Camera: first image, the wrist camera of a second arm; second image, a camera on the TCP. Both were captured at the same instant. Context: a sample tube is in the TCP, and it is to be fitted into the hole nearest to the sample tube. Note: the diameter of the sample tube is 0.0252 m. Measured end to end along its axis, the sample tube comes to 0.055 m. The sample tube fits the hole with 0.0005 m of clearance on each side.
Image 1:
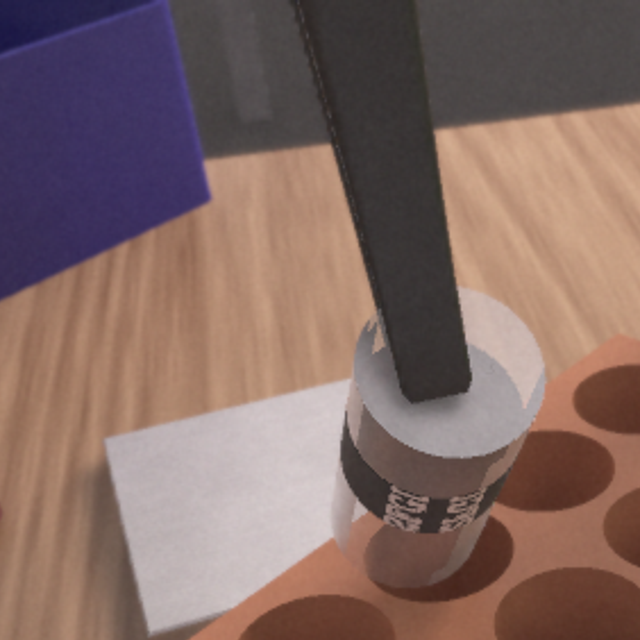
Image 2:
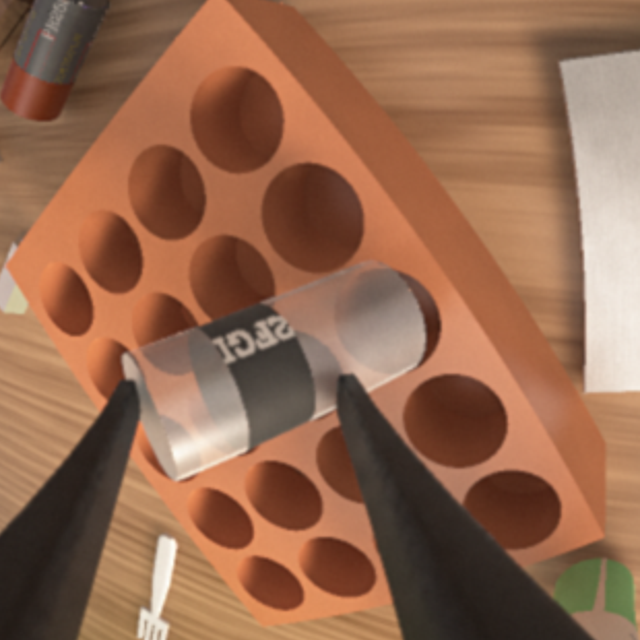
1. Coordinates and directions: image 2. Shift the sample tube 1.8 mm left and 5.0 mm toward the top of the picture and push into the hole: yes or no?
No. That move goes the wrong way. Swing the sample tube's back end 32° right and 11° toward the top of the picture, pivoting on its tip. Shift the sample tube 1.8 mm left and 5.0 mm toward the bottom of the picture. Then slide it straight in.
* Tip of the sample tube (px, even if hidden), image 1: x=405, y=519
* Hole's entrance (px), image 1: x=438, y=552
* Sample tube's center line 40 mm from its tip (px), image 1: x=435, y=419
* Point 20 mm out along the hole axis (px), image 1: x=426, y=457
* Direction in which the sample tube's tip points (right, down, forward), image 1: [-0.21, 0.34, 0.92]
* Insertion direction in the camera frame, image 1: [0.05, 0.77, 0.63]
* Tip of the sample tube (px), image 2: x=388, y=314
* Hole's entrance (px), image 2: x=386, y=323
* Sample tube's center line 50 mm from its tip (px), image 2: x=174, y=407
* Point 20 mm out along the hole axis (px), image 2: x=357, y=359
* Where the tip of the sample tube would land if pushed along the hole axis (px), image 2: x=396, y=304
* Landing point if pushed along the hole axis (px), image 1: x=409, y=548
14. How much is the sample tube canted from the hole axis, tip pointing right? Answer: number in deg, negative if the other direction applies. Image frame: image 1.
-10
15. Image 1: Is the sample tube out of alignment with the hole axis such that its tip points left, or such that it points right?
Left
